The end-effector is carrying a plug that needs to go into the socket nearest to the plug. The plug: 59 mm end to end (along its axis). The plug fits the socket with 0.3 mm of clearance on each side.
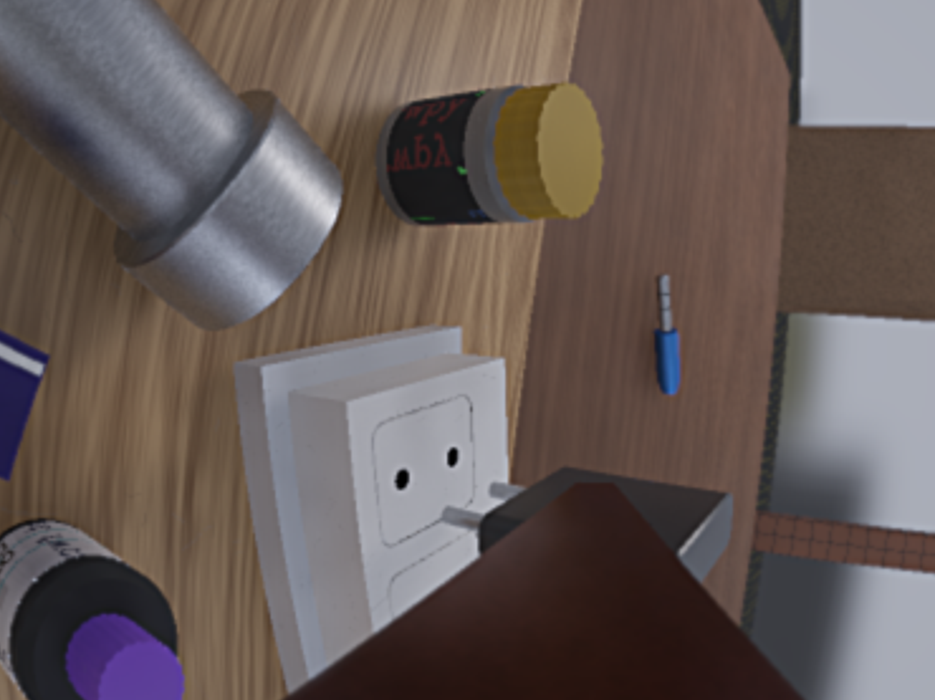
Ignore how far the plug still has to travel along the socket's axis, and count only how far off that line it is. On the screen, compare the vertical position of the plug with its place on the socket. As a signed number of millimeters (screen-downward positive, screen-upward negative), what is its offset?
+5.7 mm
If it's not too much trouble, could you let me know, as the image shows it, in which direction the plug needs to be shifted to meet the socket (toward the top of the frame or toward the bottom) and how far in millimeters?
Toward the top of the frame, 5.7 mm
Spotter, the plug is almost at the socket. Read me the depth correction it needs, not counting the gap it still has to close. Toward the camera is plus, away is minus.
+8.8 mm
